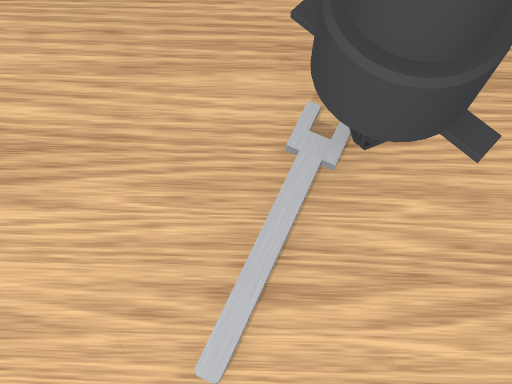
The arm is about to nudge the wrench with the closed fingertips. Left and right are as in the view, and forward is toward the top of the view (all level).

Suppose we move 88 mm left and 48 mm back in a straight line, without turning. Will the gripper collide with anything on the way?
Yes
